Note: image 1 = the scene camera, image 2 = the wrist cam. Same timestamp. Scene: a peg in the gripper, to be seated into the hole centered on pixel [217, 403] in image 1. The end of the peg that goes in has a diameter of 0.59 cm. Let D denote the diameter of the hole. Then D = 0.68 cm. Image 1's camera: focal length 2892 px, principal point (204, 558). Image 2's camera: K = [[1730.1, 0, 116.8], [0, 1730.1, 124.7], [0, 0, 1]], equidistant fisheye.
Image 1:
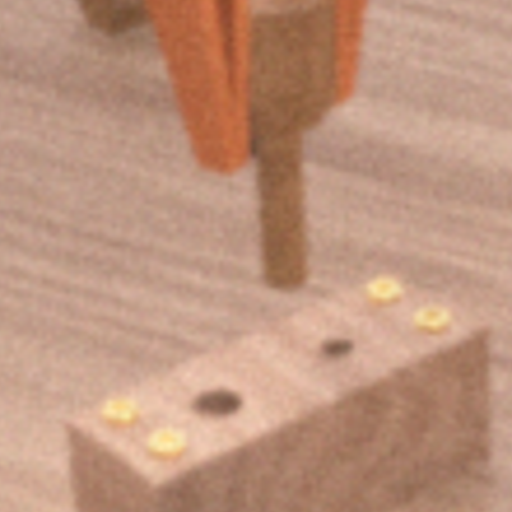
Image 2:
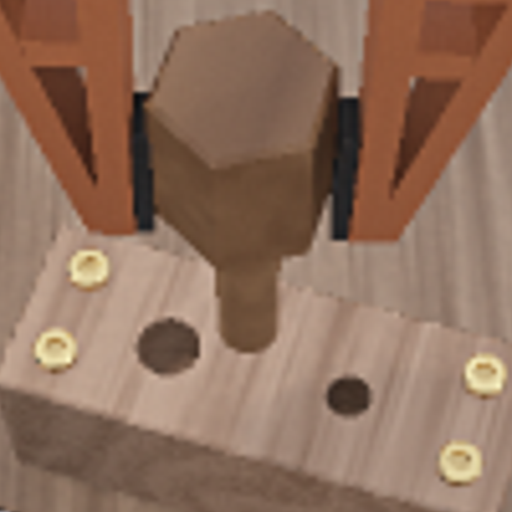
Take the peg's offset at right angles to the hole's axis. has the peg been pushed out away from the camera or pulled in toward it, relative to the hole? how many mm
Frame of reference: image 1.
pushed out away from the camera, 3.3 mm
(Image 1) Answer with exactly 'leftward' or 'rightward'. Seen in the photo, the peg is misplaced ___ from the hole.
rightward
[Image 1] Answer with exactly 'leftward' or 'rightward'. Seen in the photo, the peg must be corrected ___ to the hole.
leftward
